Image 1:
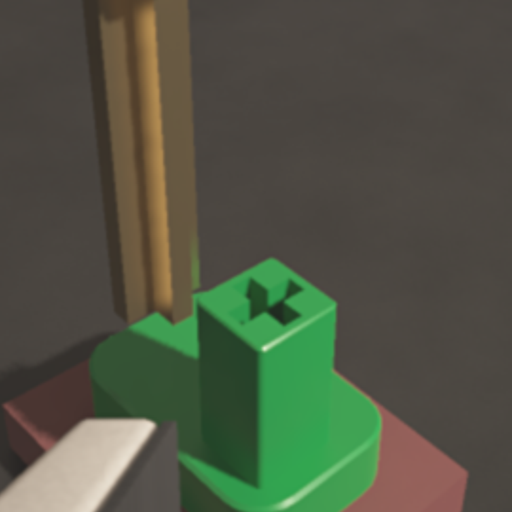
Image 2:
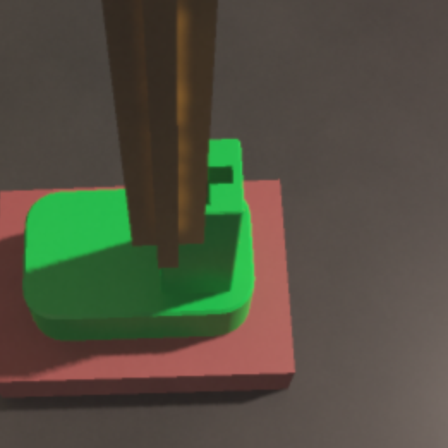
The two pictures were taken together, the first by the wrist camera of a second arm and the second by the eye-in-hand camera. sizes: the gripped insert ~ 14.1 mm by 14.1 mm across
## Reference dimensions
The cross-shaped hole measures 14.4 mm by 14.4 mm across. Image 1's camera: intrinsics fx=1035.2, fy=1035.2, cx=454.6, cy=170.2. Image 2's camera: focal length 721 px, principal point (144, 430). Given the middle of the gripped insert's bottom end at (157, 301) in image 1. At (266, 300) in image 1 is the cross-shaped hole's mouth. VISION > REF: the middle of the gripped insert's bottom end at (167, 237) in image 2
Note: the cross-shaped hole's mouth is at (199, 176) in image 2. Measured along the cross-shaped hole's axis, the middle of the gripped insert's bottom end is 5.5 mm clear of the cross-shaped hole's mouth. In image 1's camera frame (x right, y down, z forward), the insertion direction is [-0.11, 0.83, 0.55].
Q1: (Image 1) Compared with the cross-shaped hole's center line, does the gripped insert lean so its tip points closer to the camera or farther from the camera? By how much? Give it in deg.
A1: 0°
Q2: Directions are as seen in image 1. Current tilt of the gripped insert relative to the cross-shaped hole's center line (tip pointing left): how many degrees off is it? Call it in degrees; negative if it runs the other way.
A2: 0
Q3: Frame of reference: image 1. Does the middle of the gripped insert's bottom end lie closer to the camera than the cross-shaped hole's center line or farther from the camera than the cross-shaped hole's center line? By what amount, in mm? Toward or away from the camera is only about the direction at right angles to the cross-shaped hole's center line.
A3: closer, 4.9 mm
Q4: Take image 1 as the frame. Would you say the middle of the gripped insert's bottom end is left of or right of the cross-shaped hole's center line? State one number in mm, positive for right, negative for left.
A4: -18.4
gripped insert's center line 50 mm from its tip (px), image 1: (138, 33)
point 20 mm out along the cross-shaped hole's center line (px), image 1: (267, 210)
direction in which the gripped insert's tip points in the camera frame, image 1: [-0.10, 0.83, 0.55]
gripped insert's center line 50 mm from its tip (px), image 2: (161, 35)
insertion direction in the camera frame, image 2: [0.05, 0.28, 0.96]
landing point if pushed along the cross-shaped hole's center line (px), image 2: (167, 251)
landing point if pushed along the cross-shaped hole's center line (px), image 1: (159, 326)
